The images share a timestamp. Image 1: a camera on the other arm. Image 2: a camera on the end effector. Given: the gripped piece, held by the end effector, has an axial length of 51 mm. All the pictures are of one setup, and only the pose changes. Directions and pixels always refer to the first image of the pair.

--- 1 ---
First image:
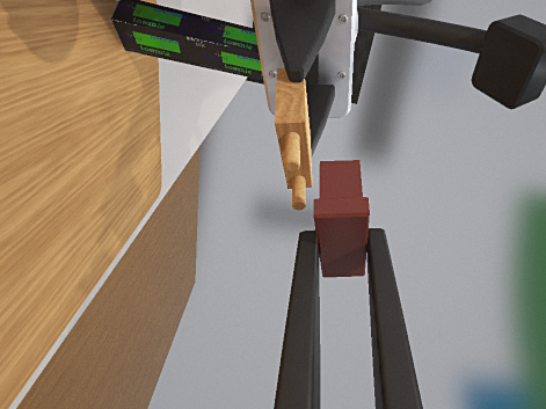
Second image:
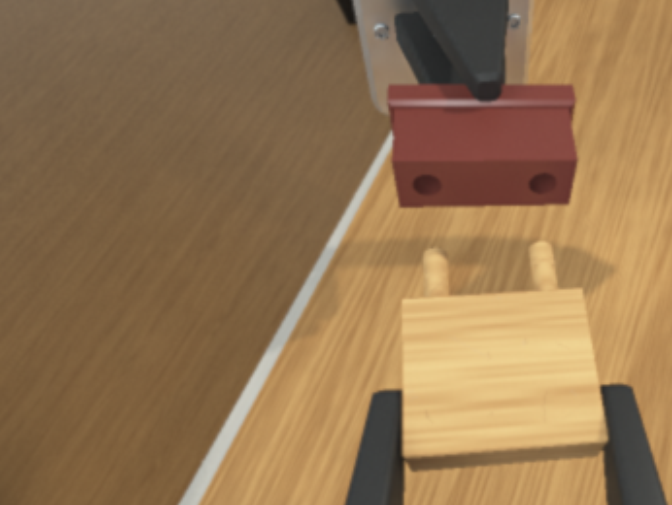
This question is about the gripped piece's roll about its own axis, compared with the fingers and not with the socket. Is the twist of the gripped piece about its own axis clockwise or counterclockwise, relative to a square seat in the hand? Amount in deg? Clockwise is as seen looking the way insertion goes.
1 degree clockwise
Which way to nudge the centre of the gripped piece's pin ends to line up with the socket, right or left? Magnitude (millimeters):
17.5 mm right

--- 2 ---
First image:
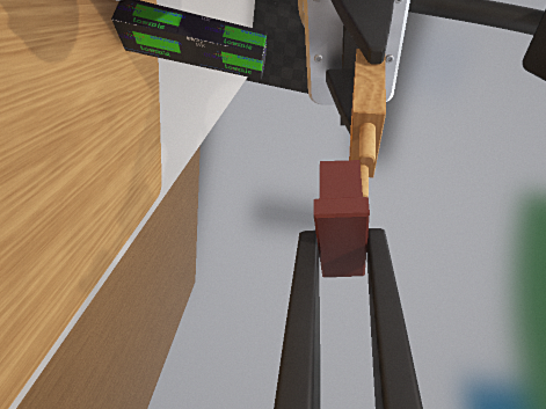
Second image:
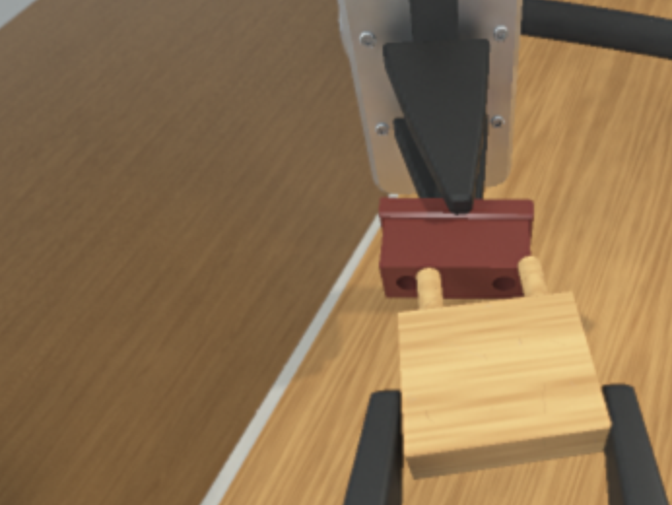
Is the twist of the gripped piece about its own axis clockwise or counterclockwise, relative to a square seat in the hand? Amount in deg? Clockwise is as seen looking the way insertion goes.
0 degrees
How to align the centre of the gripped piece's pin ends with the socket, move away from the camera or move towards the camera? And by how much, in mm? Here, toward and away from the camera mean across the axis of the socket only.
5.5 mm away
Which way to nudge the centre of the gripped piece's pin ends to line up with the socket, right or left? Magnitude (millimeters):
9.0 mm left

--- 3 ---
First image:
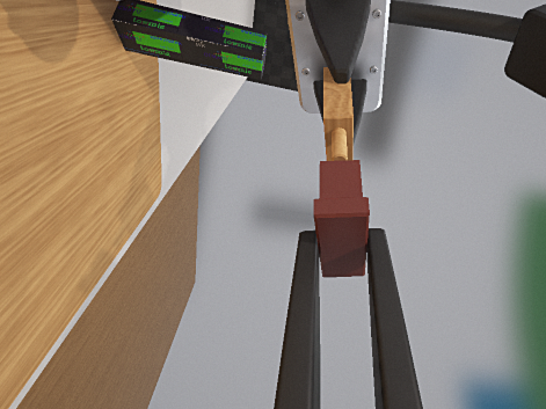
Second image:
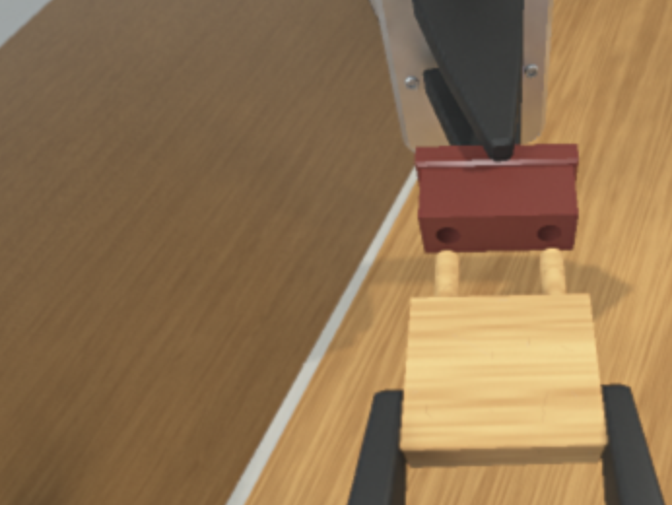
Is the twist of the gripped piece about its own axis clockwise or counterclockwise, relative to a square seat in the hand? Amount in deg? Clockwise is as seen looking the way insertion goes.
0 degrees
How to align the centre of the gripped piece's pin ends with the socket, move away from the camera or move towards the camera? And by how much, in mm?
0.0 mm
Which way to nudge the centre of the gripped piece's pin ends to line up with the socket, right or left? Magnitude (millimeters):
0.0 mm

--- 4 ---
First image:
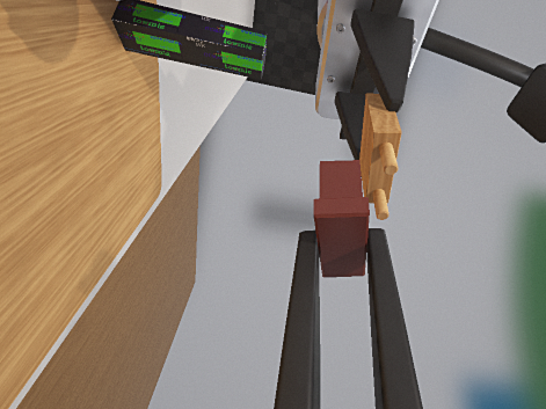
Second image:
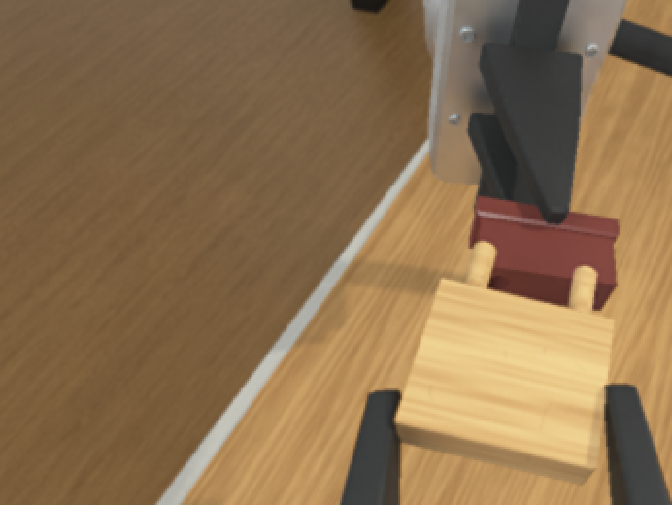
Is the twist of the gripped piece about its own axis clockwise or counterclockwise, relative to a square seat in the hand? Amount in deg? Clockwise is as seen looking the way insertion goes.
8 degrees clockwise
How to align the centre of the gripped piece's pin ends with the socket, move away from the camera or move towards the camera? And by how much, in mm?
8.3 mm towards
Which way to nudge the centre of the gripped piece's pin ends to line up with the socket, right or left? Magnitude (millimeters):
18.2 mm left

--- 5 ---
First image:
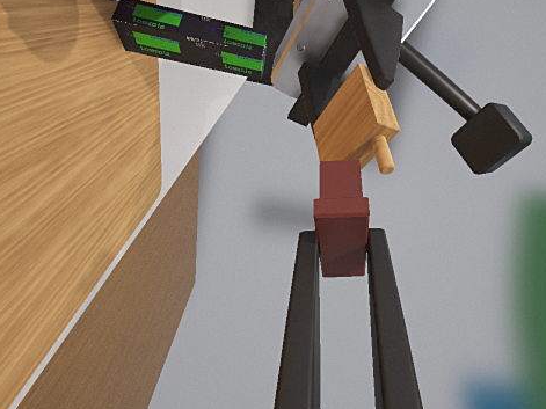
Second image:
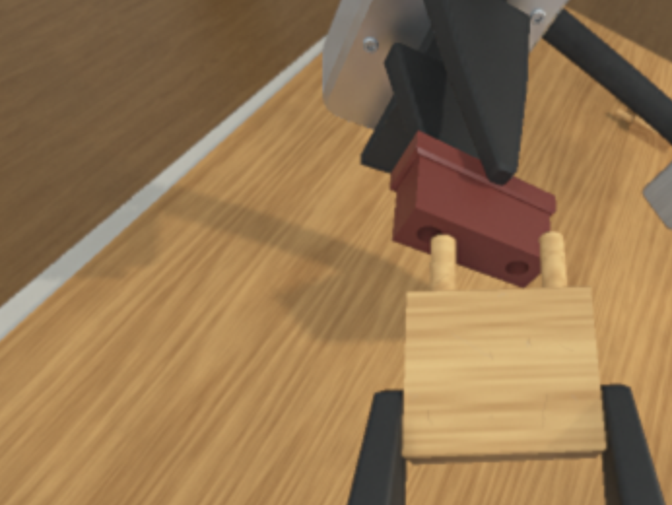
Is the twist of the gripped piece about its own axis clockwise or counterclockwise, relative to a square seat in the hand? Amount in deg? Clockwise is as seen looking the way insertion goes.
0 degrees
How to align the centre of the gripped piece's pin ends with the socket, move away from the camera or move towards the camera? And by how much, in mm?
0.6 mm towards
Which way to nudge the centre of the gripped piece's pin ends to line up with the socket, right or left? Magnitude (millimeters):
10.5 mm left
